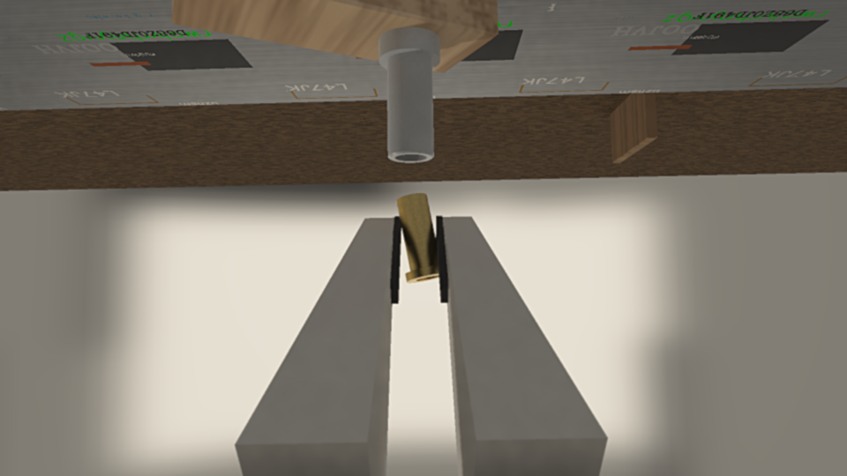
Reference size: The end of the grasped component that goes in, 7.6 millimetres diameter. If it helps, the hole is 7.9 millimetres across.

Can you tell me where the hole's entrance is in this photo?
(411, 157)
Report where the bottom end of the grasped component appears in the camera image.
(411, 198)
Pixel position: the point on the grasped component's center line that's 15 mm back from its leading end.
(423, 258)
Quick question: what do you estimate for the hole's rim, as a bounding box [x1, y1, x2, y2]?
[394, 154, 427, 161]
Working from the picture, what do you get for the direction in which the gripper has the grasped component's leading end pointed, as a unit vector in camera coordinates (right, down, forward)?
[-0.20, -0.96, 0.19]
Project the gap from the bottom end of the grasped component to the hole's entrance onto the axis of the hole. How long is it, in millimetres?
9.9 mm
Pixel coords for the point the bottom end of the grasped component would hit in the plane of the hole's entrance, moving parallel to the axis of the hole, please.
(411, 157)
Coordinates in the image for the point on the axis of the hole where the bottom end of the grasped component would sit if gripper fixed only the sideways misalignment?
(411, 198)
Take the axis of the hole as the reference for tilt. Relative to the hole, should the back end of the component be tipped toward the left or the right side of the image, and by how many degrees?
Toward the left side, 10 degrees
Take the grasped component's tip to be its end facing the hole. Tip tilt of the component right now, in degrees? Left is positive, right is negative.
+10°
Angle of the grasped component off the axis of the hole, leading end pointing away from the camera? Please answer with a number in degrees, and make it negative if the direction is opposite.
+7
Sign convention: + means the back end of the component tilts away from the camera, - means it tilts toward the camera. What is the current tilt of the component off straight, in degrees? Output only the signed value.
-7
